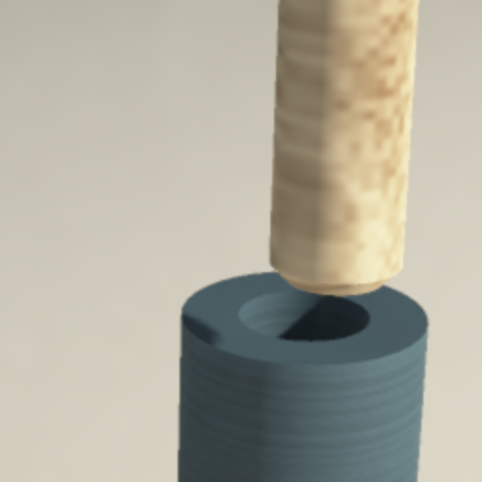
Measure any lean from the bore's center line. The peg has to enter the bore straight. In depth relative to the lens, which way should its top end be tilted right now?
Toward the lens
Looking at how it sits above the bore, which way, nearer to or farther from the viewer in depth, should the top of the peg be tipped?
Toward the viewer
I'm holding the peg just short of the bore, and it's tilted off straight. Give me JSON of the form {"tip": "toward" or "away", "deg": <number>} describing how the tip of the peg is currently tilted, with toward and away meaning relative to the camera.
{"tip": "toward", "deg": 2}
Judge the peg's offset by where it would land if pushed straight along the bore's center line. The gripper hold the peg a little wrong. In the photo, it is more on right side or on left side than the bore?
Right side
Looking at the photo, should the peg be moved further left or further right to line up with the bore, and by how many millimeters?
Further left, 3.0 mm
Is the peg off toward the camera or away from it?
toward
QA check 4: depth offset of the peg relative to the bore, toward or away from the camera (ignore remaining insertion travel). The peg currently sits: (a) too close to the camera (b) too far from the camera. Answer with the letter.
a
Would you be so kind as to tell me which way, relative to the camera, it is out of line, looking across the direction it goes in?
Toward the camera
